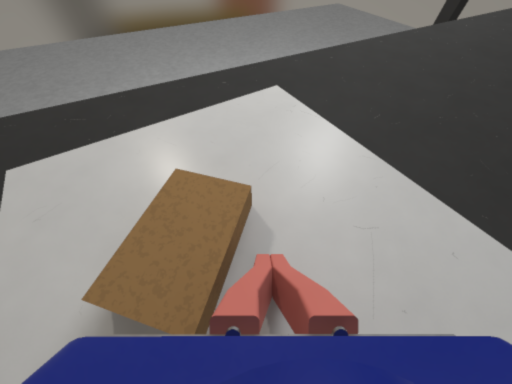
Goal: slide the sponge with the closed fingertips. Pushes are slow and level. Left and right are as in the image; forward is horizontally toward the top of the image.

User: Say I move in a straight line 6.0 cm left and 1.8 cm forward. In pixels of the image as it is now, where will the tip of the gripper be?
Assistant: (187, 243)

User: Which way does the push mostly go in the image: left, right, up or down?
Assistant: left

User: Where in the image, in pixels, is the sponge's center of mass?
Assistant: (187, 241)

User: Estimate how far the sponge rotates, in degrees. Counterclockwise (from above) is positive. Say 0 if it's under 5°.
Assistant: 0
